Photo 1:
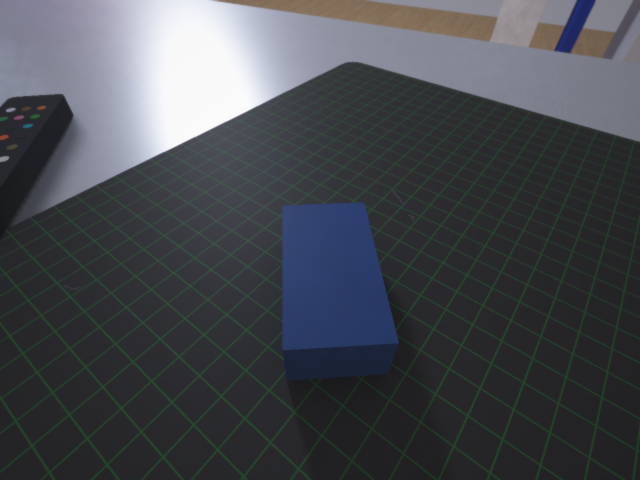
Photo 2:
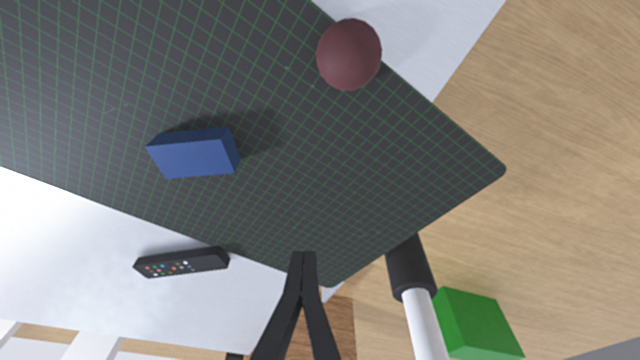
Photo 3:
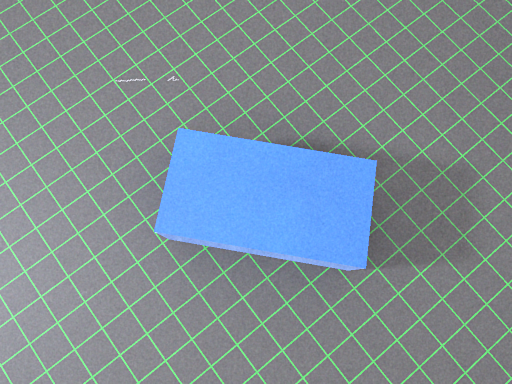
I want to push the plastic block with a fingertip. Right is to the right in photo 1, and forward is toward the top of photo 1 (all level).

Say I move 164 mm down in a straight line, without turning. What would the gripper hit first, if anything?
Nothing
